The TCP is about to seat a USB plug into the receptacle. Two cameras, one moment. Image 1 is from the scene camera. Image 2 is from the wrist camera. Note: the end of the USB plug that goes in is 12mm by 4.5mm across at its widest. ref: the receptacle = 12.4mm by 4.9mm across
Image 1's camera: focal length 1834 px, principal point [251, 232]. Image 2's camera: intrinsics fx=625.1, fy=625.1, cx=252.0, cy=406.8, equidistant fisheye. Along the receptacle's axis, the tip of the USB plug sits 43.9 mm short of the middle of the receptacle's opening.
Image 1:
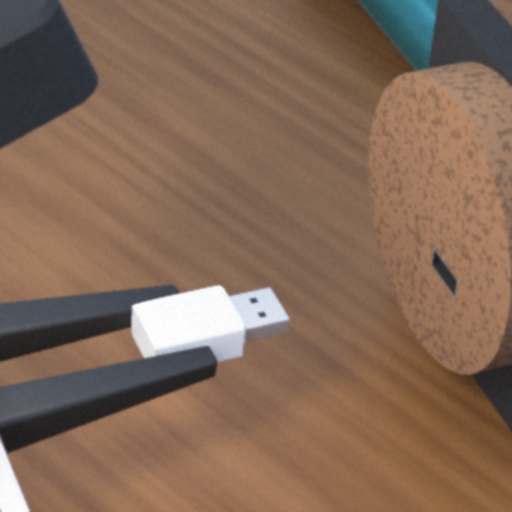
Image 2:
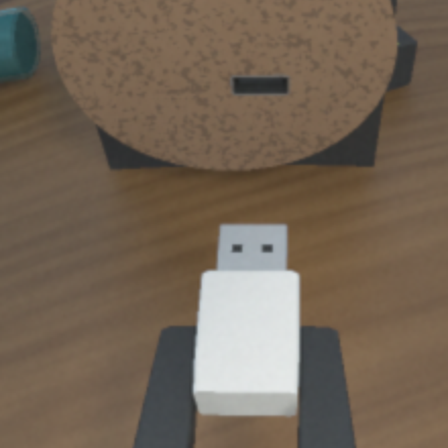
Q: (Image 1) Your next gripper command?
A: It's lined up and straight, so push it straight in.
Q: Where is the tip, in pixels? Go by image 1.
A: [279, 309]
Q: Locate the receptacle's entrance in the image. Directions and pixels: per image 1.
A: [444, 272]
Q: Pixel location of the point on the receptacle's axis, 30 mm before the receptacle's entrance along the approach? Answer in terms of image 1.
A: [333, 297]
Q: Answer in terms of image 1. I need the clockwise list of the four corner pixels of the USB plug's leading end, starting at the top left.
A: [270, 286], [290, 318], [288, 332], [269, 301]
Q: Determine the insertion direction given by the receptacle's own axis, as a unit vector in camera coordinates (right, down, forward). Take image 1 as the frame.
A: [0.93, -0.19, 0.32]
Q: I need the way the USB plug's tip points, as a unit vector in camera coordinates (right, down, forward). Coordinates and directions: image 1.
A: [0.93, -0.19, 0.32]
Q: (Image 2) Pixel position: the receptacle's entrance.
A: [260, 85]
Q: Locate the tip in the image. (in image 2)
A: [253, 231]
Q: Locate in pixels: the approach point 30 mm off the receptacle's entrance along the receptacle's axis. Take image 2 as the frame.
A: [256, 177]
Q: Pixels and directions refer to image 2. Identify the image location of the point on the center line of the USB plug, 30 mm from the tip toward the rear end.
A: [247, 379]
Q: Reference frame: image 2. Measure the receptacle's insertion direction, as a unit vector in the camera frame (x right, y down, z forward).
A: [0.03, -0.92, 0.38]
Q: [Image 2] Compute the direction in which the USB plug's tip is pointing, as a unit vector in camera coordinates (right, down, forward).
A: [0.03, -0.92, 0.39]
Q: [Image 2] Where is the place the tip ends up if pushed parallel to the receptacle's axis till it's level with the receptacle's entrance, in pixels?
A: [260, 84]
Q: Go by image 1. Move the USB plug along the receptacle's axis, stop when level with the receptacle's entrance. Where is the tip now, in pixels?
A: [444, 272]
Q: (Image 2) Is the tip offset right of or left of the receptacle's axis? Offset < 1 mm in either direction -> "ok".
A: ok
